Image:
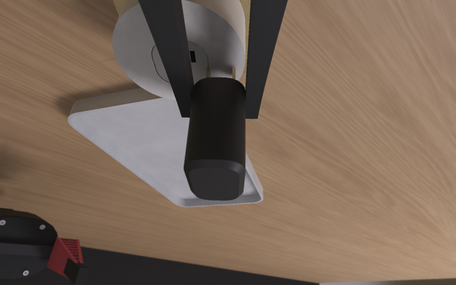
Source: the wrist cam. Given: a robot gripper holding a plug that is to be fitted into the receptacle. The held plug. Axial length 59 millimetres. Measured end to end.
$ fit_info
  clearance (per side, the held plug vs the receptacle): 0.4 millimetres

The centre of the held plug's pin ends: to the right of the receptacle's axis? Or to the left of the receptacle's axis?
right
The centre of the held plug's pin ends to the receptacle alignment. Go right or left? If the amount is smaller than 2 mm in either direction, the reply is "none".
left
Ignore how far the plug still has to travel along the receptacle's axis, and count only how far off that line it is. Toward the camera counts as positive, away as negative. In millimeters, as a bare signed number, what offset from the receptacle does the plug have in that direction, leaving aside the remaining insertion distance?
-5.8
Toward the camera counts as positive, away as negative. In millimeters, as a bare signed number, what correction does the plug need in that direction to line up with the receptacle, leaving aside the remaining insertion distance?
5.8
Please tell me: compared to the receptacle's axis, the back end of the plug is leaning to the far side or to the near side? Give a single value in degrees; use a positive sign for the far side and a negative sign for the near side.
0
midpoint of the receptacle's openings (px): (181, 64)
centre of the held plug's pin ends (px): (221, 79)
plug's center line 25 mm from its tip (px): (219, 118)
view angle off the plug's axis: 46 degrees
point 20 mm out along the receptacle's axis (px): (175, 96)
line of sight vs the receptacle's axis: 45 degrees
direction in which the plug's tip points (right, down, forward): [0.03, -0.86, 0.52]
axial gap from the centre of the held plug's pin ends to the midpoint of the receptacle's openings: 0.02 cm
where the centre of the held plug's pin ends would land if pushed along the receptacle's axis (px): (221, 78)
